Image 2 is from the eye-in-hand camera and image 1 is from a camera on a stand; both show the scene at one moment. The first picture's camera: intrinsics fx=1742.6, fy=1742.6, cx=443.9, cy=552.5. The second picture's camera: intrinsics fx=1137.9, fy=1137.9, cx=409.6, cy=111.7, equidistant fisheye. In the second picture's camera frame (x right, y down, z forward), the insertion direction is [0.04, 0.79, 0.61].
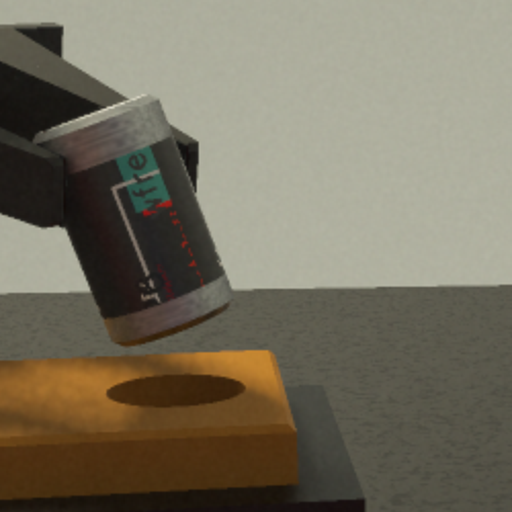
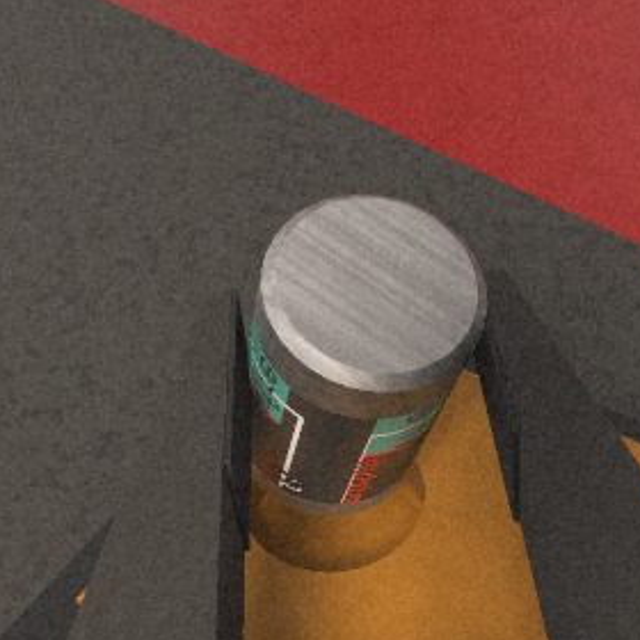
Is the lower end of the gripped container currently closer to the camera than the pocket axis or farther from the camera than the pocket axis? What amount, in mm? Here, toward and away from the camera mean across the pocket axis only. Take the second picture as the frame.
Farther, 1.7 mm
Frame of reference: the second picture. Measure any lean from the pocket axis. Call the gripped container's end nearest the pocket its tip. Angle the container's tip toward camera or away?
toward
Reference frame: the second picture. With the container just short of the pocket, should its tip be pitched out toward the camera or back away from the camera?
Out toward the camera
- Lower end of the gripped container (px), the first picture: (175, 324)
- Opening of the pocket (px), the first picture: (176, 390)
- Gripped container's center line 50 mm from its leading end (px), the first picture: (102, 139)
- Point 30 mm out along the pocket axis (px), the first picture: (169, 277)
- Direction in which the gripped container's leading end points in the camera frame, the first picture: [0.32, 0.90, 0.31]
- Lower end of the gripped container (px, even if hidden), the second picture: (324, 434)
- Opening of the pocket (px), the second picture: (332, 492)
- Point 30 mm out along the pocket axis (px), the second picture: (317, 401)
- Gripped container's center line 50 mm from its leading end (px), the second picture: (370, 303)
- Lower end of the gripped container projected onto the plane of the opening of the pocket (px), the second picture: (332, 486)
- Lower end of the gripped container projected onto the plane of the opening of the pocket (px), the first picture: (179, 391)
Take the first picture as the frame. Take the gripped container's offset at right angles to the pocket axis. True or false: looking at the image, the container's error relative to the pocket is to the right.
True
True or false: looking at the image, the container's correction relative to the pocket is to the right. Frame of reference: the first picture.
False
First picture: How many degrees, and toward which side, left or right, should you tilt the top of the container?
18 degrees, right
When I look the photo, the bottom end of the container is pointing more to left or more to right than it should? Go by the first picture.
right
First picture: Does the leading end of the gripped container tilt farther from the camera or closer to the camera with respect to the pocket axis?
Closer
